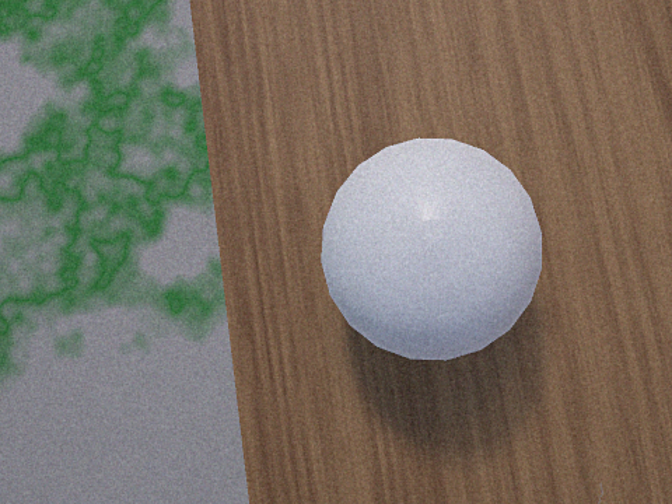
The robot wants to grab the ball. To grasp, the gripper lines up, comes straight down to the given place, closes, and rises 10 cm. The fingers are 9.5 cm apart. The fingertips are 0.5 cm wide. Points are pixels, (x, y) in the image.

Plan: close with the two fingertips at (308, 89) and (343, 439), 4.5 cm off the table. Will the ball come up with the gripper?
No.
